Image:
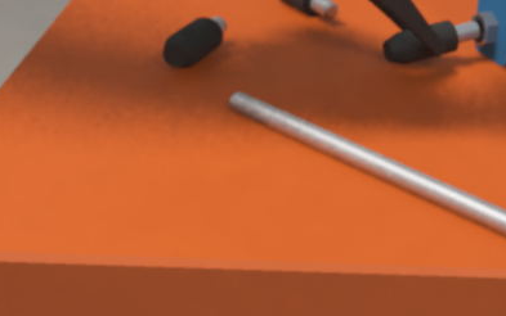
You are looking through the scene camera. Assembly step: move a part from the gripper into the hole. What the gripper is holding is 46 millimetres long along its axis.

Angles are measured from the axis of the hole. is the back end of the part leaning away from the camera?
yes
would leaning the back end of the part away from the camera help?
no
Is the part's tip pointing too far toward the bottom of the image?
No
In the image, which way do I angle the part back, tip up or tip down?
Tip down
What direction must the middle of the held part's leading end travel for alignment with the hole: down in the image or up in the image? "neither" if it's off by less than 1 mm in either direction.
neither
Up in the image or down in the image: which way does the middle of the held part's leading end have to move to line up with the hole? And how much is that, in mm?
down, 0.1 mm
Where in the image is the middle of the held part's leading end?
(477, 29)
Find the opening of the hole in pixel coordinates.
(478, 29)
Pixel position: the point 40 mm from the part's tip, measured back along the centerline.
(398, 48)
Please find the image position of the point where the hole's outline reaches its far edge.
(473, 29)
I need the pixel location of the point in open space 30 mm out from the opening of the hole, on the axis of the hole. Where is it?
(420, 32)
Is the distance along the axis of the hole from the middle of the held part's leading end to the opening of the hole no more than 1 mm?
yes
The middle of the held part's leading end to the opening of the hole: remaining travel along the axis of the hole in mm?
0.7 mm
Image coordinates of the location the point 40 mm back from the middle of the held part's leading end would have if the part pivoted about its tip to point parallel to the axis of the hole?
(398, 33)
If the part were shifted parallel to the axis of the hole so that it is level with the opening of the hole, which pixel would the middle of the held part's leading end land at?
(478, 29)
